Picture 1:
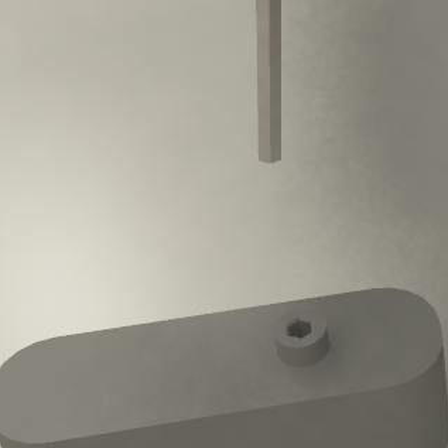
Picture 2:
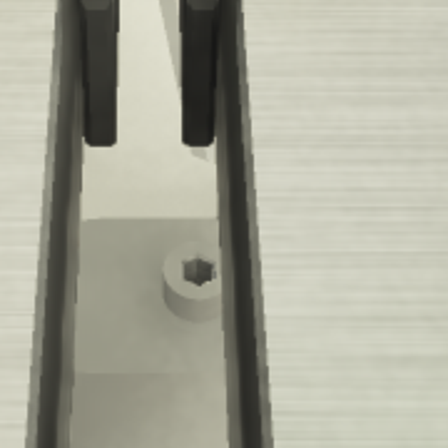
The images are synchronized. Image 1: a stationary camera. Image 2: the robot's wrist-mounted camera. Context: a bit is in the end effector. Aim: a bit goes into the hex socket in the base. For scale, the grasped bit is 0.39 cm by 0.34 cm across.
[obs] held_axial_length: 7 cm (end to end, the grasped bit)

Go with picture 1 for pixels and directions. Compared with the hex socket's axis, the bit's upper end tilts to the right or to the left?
Right
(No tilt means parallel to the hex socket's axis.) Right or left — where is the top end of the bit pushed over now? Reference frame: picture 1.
It is pushed over to the right.
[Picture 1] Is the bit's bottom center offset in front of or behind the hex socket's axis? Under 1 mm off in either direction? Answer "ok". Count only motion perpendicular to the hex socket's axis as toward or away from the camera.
Behind
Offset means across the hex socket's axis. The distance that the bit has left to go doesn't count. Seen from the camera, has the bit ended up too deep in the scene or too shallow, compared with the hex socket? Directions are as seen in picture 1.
Too deep
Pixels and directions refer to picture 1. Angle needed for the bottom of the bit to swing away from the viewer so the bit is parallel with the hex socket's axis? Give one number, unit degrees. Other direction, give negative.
6
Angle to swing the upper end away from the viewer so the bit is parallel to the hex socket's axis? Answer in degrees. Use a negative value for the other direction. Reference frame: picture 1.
-6
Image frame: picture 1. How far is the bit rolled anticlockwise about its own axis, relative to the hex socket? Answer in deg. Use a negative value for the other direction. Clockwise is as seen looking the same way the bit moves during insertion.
-1
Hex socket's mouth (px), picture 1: (299, 327)
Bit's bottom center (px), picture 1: (269, 157)
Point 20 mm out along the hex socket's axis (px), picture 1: (283, 238)
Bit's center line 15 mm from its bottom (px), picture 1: (269, 70)
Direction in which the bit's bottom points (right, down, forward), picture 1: [-0.10, 0.81, 0.57]
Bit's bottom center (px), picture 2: (207, 147)
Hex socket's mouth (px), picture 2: (198, 269)
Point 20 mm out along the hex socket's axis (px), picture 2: (201, 166)
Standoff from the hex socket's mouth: 31.0 mm
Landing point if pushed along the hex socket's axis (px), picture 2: (200, 314)
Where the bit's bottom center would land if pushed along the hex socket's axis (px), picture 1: (296, 300)
